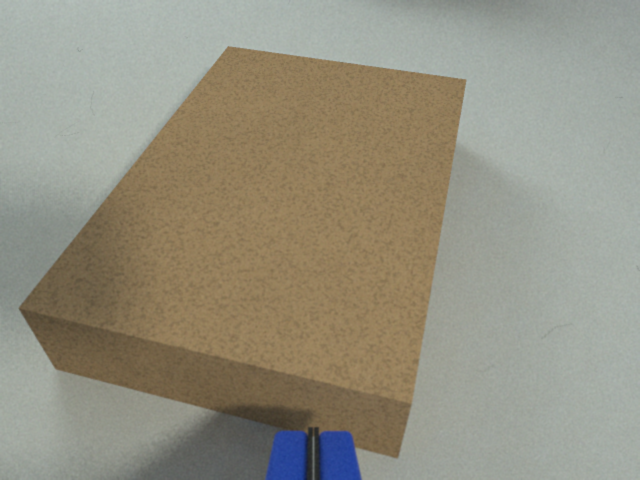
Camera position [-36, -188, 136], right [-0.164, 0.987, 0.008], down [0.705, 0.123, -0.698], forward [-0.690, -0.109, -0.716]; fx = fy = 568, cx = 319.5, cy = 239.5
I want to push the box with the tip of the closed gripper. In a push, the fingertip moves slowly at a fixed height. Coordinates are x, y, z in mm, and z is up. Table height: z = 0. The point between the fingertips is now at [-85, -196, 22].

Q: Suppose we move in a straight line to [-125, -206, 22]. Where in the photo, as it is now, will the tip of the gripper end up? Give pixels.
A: [303, 295]

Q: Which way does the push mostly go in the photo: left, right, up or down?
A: up

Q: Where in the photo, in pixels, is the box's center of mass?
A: [292, 202]

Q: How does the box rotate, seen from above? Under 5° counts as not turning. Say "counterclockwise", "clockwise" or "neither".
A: neither

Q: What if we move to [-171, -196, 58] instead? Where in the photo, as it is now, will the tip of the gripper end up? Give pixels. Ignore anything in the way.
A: [369, 79]

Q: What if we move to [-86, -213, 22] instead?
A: [235, 432]

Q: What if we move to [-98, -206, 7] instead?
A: [283, 419]

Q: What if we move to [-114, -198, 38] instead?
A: [328, 292]
